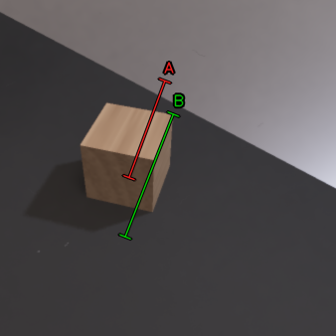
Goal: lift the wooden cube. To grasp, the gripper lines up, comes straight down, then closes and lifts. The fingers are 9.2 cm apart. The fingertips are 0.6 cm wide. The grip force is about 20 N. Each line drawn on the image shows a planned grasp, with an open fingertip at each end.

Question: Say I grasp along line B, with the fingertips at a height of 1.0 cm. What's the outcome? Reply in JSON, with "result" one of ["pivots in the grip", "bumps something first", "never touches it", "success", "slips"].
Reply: {"result": "success"}
